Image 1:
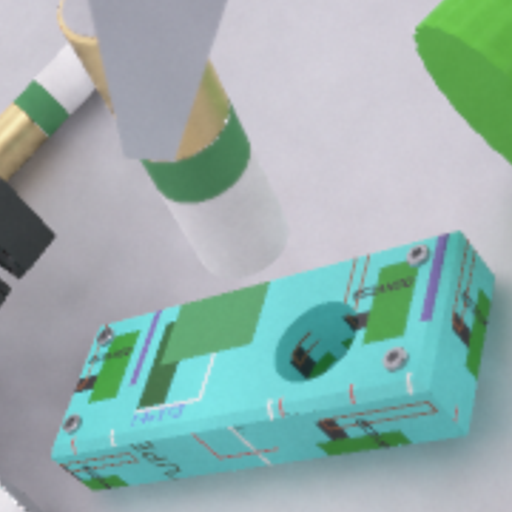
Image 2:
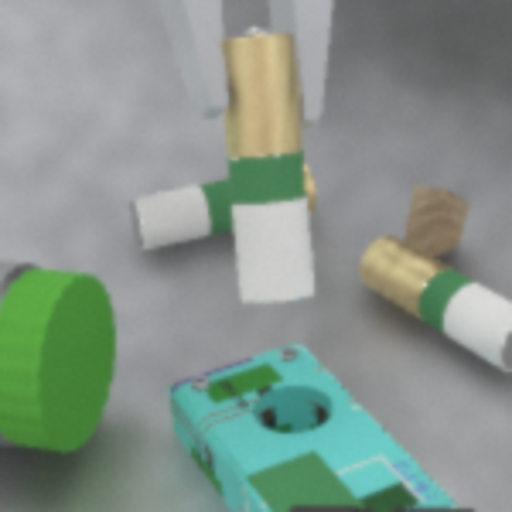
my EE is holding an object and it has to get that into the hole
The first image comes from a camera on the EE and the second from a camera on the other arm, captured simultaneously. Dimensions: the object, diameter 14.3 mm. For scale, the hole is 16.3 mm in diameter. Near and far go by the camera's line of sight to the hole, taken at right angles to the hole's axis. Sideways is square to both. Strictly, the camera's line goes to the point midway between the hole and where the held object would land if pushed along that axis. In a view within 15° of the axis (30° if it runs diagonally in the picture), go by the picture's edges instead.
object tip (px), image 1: (243, 240)
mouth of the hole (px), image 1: (315, 341)
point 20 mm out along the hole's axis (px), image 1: (244, 266)
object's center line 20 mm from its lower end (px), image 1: (198, 156)
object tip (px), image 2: (278, 296)
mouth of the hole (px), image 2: (293, 408)
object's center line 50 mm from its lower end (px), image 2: (255, 36)
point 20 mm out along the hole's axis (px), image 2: (288, 325)
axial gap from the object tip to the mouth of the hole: 24.9 mm
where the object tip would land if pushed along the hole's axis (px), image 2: (284, 400)
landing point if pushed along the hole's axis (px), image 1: (332, 336)
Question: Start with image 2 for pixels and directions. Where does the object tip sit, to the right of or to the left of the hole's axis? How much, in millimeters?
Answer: left, 1.6 mm
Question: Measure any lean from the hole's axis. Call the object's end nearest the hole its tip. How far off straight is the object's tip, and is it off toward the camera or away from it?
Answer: 21°, toward the camera
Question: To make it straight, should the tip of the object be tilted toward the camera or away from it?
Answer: The tip should be tilted 21° away from the camera.
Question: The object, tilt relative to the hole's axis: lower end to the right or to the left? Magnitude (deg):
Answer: right, 2°
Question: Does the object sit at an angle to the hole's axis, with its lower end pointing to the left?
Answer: no
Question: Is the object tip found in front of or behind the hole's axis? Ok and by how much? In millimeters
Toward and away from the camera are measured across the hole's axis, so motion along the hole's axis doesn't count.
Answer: behind, 3.0 mm
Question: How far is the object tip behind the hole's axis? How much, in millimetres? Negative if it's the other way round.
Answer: 3.0
